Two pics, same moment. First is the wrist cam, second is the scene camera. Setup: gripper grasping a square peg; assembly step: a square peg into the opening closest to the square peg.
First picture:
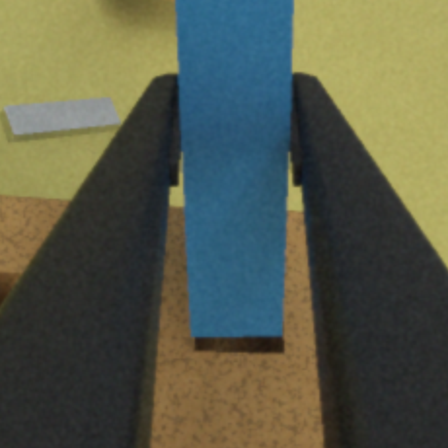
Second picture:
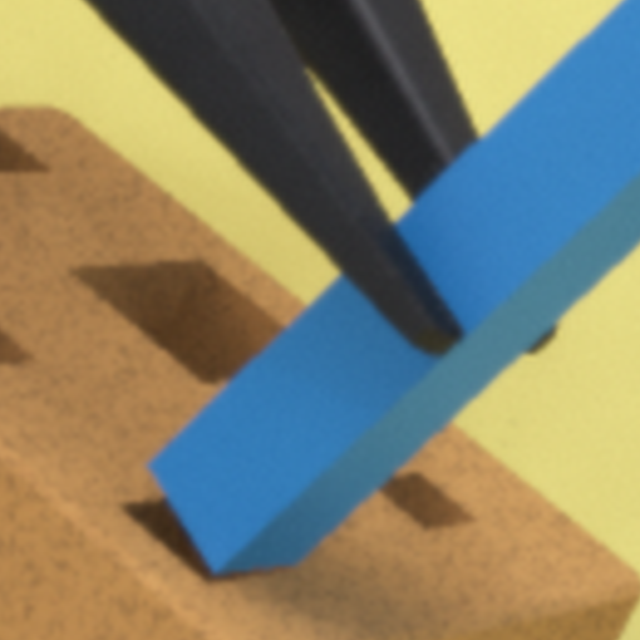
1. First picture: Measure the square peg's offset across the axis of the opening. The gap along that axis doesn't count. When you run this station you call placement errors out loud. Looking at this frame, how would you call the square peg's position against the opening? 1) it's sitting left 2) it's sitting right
1

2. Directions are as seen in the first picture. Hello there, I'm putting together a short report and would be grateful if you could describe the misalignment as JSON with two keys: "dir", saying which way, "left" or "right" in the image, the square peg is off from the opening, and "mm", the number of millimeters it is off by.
{"dir": "left", "mm": 1}

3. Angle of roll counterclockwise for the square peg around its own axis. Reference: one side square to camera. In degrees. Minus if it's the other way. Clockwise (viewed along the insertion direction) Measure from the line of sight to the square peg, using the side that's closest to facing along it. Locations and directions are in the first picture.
0

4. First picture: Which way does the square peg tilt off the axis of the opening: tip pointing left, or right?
right

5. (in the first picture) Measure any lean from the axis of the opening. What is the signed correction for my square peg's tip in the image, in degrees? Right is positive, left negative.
-6°

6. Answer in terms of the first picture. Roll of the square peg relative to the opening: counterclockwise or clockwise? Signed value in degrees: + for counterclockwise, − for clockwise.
0

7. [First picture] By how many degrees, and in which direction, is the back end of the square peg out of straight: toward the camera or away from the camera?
18°, away from the camera
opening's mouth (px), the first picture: [239, 313]
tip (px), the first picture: [236, 304]
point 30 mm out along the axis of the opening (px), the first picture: [252, 232]
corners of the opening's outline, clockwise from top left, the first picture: [196, 273], [282, 276], [284, 353], [194, 351]
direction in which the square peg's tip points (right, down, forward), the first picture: [0.00, 0.89, 0.45]
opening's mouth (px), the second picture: [206, 537]
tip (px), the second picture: [222, 515]
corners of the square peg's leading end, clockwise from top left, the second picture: [146, 464], [229, 458], [297, 564], [214, 573]
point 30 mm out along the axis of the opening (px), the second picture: [305, 329]
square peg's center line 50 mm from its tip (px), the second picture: [495, 254]
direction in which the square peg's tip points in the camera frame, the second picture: [-0.69, 0.60, 0.41]
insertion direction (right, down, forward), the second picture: [-0.44, 0.82, 0.36]
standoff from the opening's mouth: 3 mm
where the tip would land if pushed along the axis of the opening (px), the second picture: [211, 537]
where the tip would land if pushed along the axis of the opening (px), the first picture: [235, 312]

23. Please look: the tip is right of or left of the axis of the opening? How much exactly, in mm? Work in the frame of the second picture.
right, 1 mm
